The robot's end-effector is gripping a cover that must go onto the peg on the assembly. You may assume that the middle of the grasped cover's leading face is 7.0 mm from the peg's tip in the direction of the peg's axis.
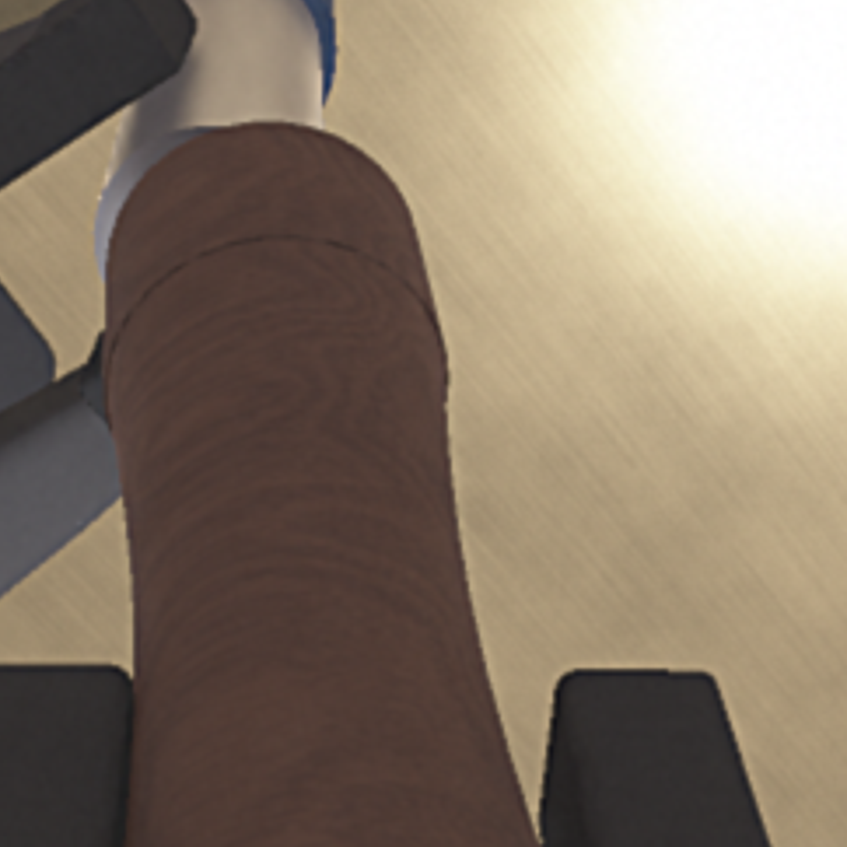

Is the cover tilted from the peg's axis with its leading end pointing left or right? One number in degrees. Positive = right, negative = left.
-5
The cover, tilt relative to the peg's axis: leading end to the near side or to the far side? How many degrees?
6° to the near side
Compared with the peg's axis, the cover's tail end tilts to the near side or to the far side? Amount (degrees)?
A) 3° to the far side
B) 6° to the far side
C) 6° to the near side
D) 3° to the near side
B
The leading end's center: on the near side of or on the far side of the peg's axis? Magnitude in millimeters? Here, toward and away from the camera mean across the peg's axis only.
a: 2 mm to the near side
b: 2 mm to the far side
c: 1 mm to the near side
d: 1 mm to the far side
c
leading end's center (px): (262, 270)
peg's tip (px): (210, 243)
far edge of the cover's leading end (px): (249, 404)
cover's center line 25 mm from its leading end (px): (281, 441)
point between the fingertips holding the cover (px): (340, 748)
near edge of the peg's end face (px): (217, 126)
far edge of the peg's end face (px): (202, 352)
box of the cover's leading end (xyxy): [106, 119, 417, 404]
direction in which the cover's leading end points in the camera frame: [-0.04, -0.69, 0.72]
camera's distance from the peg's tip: 15.4 cm
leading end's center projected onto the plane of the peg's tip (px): (264, 239)
